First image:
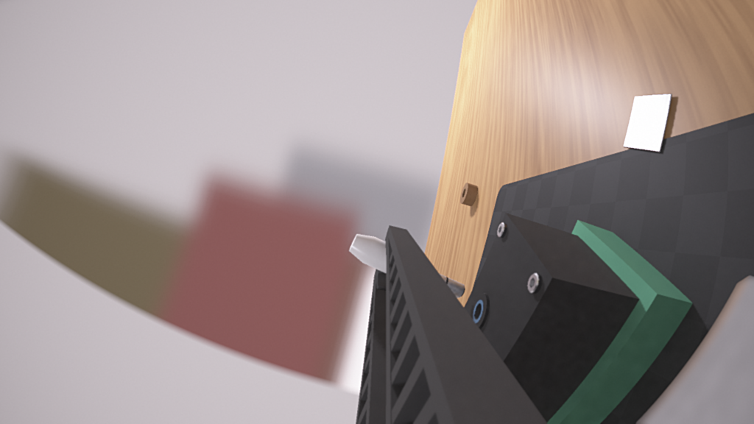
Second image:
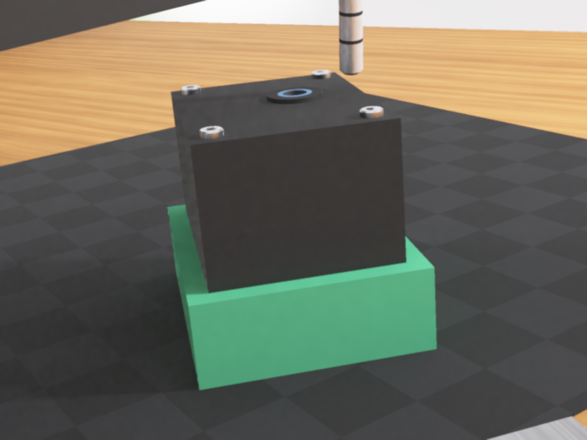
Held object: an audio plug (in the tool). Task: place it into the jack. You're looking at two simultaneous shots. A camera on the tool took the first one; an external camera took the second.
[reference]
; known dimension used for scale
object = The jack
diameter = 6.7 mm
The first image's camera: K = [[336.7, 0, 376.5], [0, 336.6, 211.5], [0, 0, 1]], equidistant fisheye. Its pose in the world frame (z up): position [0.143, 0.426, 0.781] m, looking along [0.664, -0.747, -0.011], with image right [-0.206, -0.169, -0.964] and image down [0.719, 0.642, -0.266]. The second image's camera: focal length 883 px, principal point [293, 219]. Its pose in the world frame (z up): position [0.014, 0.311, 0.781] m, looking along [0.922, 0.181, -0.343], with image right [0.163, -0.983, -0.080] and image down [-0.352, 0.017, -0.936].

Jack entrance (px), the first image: [478, 311]
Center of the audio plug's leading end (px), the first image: [462, 291]
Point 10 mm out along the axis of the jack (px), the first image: [454, 306]
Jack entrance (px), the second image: [294, 93]
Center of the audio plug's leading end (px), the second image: [351, 72]
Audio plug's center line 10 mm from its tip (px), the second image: [350, 37]
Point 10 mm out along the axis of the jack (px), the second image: [291, 55]
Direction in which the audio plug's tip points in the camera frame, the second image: [0.04, 0.86, 0.51]
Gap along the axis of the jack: 3.2 mm
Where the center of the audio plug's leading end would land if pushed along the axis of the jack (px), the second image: [351, 83]
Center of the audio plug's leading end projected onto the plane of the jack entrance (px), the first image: [469, 293]

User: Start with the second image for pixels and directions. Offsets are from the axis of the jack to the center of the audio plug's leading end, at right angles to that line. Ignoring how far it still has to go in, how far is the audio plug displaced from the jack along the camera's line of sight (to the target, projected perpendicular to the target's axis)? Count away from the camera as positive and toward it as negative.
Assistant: +6.2 mm

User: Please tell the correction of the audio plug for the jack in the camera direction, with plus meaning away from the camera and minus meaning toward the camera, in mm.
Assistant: -6.2 mm

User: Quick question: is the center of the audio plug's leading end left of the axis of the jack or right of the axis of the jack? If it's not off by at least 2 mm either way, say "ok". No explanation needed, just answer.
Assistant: Right

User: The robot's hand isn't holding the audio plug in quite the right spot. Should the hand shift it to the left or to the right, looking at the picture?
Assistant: It should shift it to the left.

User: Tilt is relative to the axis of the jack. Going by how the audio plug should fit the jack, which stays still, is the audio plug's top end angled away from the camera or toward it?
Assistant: The top end is angled 10 degrees toward the camera.

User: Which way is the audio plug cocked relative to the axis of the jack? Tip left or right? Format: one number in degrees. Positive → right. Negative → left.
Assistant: -2

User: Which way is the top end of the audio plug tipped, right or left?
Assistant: It's tipped right.

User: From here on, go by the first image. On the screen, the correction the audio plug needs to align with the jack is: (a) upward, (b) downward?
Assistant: (b) downward

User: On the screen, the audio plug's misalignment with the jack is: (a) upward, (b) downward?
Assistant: (a) upward
